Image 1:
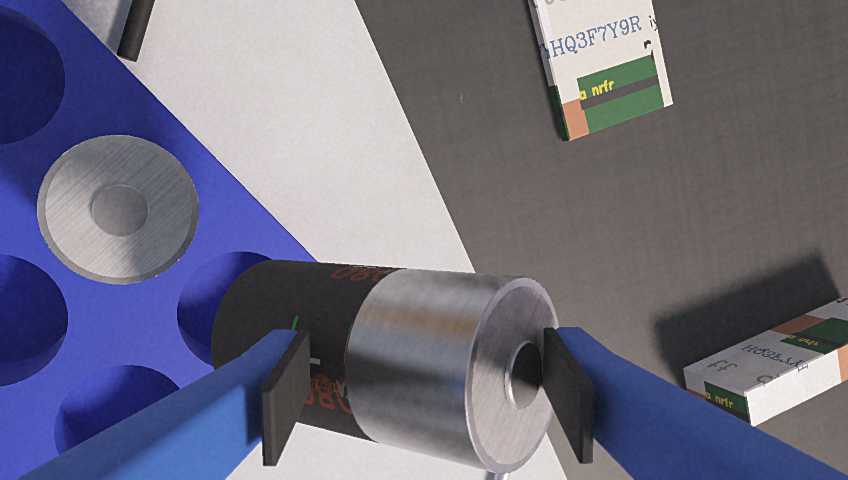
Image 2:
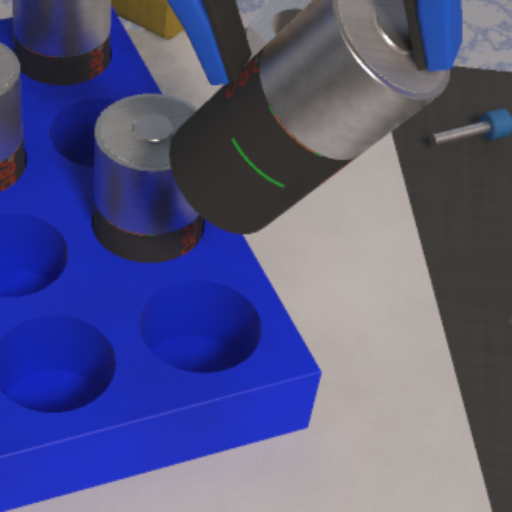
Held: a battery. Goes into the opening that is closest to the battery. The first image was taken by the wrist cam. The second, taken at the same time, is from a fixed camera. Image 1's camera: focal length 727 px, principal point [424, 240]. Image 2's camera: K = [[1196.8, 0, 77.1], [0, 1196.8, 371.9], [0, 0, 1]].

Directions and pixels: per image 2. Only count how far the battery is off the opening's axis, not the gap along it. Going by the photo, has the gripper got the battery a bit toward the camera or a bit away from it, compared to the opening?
A bit away from the camera, 5 mm.
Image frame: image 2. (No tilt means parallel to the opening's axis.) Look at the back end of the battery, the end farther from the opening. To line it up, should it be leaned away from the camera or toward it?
Away
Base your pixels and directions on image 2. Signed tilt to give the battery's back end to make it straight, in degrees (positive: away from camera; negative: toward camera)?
+8°
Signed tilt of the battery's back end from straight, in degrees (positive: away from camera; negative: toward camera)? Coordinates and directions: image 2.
-8°
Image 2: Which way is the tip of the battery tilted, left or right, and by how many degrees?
Left, 31 degrees
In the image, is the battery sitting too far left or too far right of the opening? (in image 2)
Right
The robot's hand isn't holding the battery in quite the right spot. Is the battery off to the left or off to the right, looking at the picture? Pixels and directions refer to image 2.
It's off to the right.
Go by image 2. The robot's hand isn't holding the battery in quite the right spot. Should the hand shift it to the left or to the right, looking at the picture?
It should shift it to the left.
